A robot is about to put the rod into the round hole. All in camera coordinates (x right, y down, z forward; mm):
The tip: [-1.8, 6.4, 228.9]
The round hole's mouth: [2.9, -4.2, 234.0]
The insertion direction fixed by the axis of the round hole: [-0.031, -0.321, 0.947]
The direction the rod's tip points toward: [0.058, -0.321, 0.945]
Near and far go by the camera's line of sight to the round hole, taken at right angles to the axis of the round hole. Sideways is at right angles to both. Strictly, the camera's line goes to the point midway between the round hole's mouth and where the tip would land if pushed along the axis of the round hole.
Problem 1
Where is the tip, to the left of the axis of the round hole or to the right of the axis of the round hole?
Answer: Left
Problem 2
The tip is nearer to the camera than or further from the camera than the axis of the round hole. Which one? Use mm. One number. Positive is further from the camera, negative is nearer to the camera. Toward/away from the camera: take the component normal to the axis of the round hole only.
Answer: 7.9
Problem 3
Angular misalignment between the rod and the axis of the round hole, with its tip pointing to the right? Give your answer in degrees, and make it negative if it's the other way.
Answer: 5
